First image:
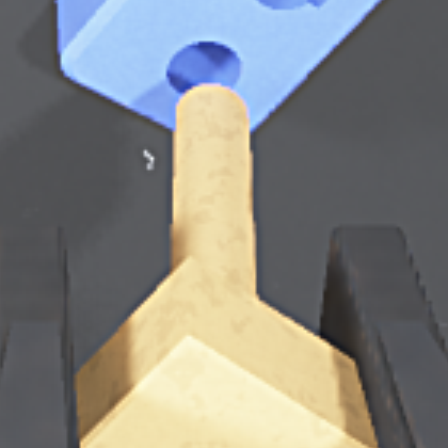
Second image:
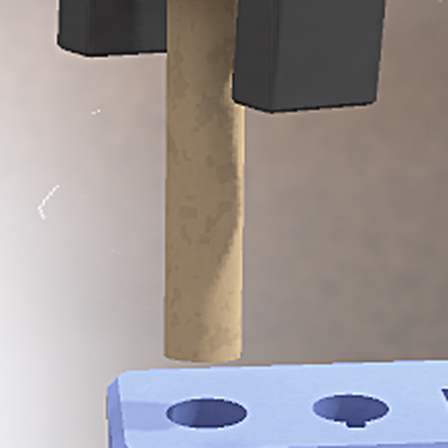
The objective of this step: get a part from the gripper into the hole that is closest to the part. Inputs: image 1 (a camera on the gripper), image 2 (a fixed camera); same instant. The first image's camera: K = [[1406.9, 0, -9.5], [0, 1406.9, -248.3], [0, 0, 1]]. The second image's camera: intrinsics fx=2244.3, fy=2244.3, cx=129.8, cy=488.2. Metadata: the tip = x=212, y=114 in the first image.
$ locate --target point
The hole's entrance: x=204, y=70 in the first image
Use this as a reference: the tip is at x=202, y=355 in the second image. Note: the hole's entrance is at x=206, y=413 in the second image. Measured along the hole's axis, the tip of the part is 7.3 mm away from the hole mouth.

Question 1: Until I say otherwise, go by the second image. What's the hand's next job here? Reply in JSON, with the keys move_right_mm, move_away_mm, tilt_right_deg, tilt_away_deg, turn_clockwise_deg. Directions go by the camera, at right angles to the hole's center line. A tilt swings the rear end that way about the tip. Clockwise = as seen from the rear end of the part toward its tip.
{"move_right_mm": 0.5, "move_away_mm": 0.4, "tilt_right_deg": -1, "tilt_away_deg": -11, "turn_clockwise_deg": 0}
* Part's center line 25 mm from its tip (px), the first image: x=212, y=255
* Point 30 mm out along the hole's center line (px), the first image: x=240, y=258
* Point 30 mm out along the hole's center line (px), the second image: x=205, y=163
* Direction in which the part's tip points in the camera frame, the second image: [-0.01, 0.98, 0.22]
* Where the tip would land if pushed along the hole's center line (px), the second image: x=202, y=414
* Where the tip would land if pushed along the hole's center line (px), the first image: x=204, y=74
